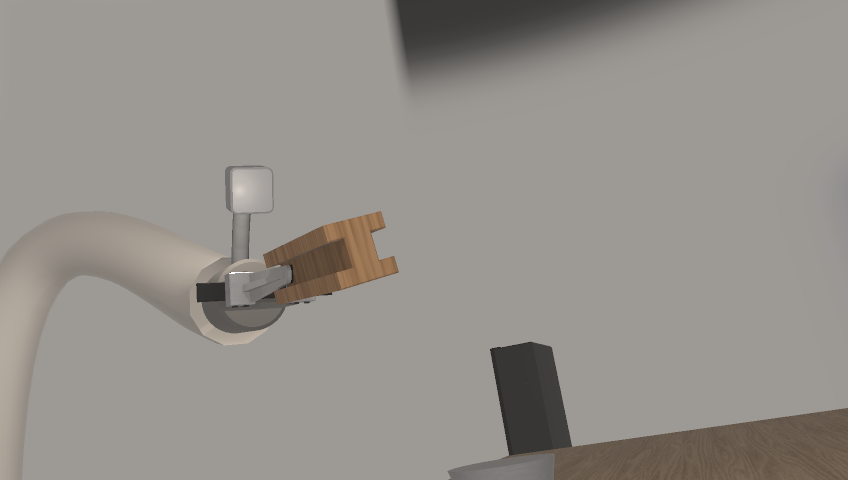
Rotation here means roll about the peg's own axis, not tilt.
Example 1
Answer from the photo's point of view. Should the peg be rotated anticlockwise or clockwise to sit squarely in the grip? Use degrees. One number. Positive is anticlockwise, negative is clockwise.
-13
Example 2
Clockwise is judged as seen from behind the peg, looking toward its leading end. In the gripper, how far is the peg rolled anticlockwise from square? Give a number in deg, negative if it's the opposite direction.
-13
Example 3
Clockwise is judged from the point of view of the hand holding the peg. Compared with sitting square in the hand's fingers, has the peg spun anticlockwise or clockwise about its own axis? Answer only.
clockwise
